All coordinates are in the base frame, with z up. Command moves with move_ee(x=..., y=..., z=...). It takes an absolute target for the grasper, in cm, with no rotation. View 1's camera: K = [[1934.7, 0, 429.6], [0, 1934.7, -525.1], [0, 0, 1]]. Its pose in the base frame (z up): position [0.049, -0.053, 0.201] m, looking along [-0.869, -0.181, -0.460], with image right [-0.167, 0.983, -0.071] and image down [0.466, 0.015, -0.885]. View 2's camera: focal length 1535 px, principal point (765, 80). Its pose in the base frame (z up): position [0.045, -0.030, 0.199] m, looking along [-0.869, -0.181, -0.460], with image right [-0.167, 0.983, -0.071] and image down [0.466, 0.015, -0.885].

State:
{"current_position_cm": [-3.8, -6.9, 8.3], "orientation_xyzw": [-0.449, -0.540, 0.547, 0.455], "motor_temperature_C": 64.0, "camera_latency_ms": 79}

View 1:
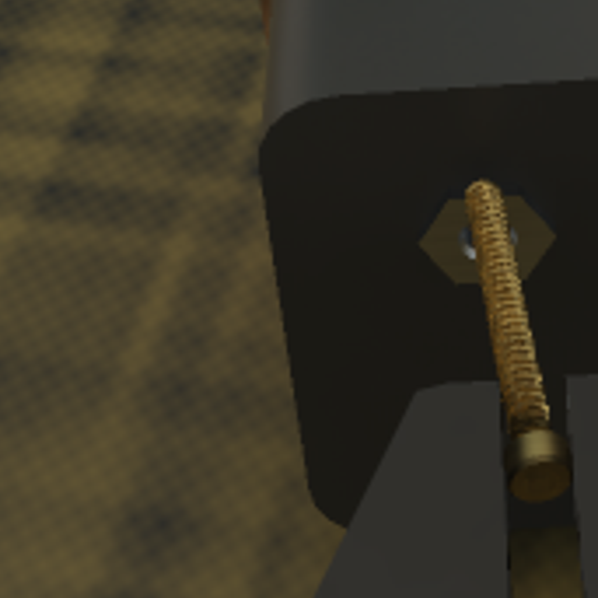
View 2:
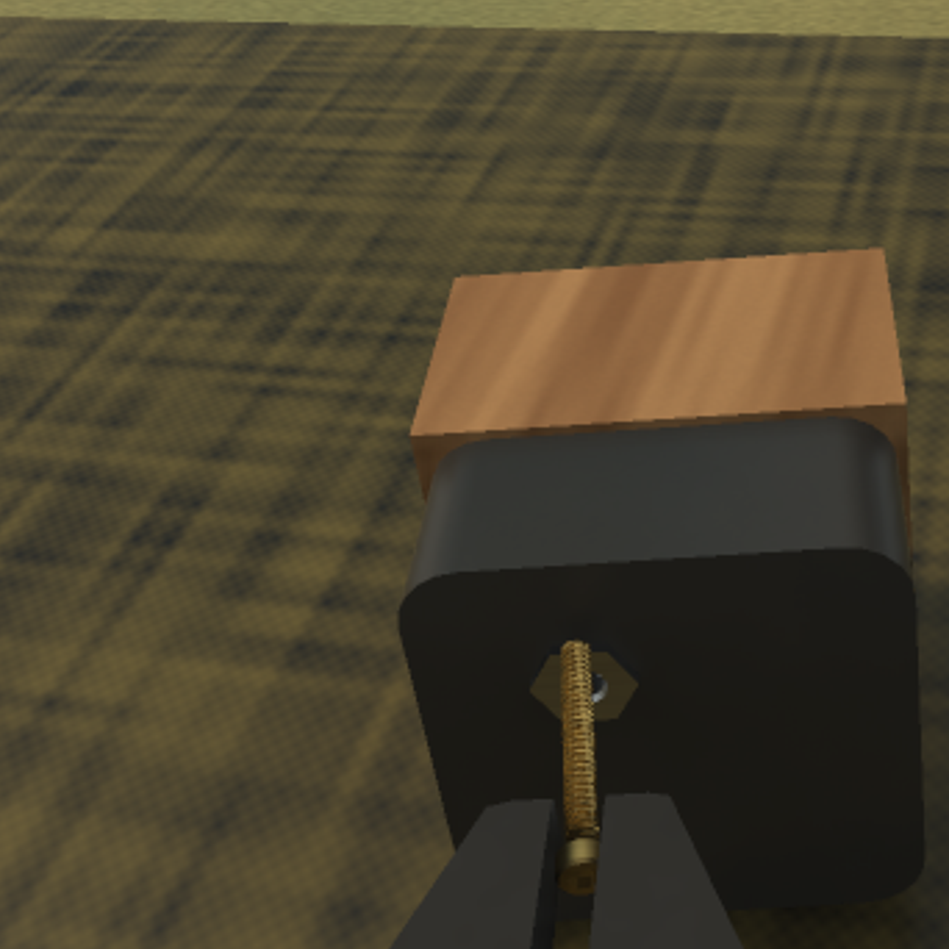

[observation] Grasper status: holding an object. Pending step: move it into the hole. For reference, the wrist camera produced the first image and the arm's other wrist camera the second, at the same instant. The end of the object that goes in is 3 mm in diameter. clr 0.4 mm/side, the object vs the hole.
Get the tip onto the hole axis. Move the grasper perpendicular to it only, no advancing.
move_ee(x=-3.8, y=-6.9, z=7.7)
